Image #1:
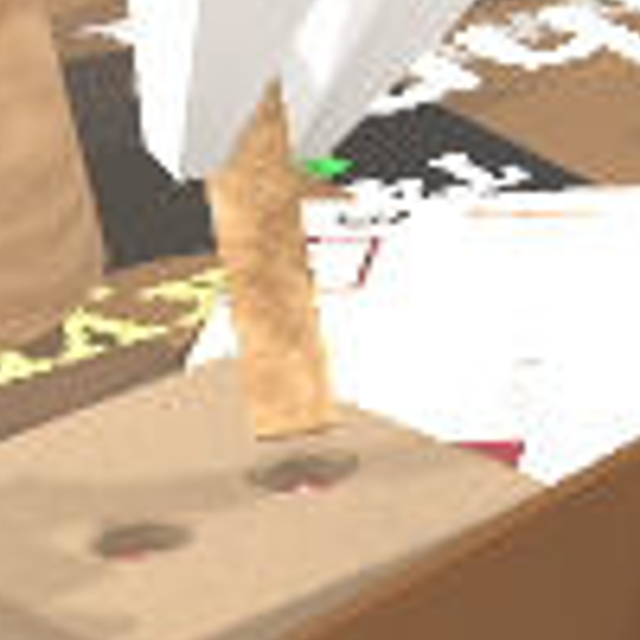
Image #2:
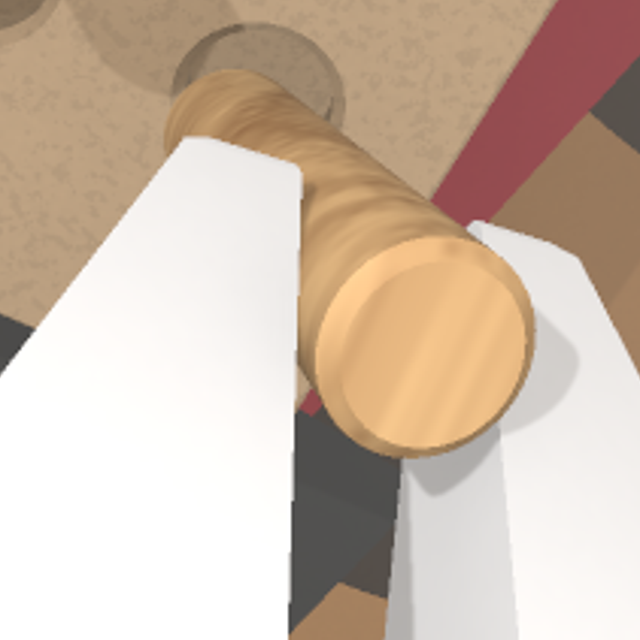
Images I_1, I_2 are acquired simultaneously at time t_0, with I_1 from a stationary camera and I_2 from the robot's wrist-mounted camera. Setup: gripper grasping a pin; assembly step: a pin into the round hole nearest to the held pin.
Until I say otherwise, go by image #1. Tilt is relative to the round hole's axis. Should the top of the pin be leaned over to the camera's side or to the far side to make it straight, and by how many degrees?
To the camera's side, 21 degrees.

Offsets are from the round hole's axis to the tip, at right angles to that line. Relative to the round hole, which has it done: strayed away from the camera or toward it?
toward

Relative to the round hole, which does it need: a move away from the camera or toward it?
away

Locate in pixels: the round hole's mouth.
[302, 468]

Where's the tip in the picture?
[295, 436]

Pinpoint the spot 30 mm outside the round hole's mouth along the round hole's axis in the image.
[269, 196]

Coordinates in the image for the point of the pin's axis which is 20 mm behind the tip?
[262, 243]

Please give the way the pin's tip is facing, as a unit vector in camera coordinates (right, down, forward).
[0.17, 0.98, 0.11]

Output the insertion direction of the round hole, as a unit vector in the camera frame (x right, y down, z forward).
[0.12, 0.88, 0.46]

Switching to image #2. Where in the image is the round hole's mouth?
[258, 103]

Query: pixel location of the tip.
[231, 133]

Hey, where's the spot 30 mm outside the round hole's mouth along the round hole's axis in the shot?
[203, 347]

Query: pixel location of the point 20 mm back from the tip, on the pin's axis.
[302, 211]

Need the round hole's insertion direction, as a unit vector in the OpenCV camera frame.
[-0.07, -0.37, 0.92]

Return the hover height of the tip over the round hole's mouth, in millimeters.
4.2

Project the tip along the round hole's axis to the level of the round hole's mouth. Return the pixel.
[238, 108]

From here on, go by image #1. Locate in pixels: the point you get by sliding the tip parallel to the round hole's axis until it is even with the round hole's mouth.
[300, 474]

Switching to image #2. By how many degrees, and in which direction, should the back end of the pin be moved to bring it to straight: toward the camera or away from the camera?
16°, away from the camera

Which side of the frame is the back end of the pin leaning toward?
Right
